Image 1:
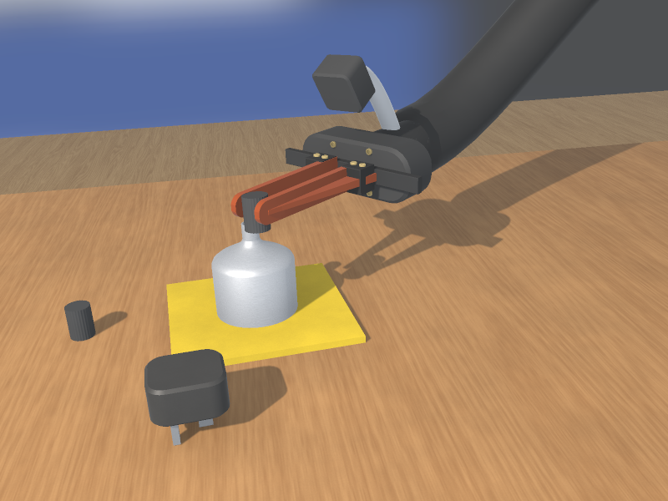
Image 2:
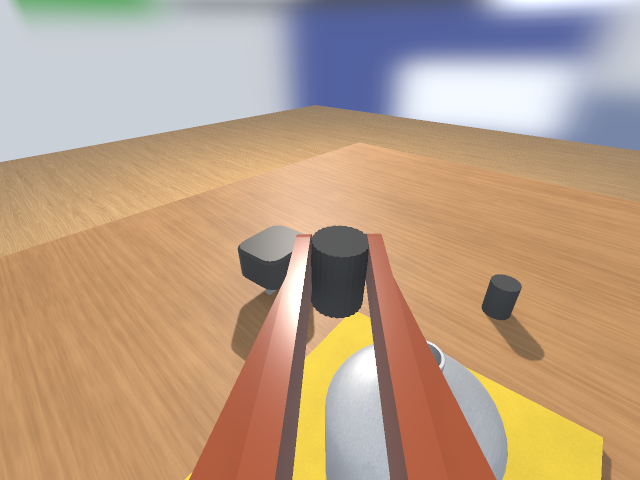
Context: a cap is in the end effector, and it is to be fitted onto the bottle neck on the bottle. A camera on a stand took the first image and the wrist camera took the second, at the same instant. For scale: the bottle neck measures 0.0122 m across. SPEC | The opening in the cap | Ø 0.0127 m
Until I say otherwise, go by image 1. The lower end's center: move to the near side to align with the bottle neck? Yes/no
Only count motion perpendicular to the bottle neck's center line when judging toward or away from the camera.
no
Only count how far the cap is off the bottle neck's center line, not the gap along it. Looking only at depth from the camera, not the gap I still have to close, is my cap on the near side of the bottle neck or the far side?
It's on the near side.
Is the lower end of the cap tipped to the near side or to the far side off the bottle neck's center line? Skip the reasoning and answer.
near side
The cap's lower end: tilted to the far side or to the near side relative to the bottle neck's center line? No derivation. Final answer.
near side
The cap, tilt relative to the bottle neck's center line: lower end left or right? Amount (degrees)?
0 degrees
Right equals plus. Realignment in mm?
-5.2 mm
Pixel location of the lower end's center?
(258, 229)
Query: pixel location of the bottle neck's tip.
(249, 223)
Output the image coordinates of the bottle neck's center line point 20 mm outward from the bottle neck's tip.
(247, 196)
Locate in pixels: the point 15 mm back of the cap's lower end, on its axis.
(255, 207)
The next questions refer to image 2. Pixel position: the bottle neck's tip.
(424, 355)
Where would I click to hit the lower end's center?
(336, 299)
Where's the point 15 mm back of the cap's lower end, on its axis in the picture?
(339, 263)
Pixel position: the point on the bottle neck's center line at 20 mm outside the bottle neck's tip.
(435, 304)
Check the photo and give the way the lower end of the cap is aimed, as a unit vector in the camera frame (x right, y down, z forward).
[-0.02, 0.84, 0.54]
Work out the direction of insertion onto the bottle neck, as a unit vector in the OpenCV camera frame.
[0.01, 0.85, 0.52]
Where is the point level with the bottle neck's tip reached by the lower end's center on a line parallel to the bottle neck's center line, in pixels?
(336, 313)
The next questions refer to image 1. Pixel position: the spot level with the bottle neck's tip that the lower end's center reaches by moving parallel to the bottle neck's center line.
(258, 238)
